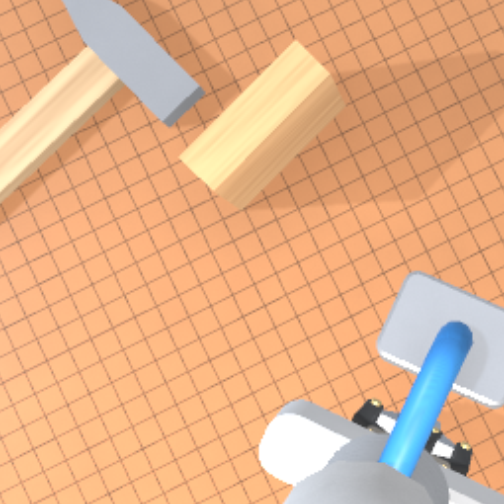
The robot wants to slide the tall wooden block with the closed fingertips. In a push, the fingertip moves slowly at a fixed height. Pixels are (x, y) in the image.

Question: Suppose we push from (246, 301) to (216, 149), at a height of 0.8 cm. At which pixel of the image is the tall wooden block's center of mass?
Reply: (267, 129)

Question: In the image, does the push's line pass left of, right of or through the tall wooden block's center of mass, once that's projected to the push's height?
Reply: Left of it

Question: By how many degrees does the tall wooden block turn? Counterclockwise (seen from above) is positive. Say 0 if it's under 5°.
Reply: -39
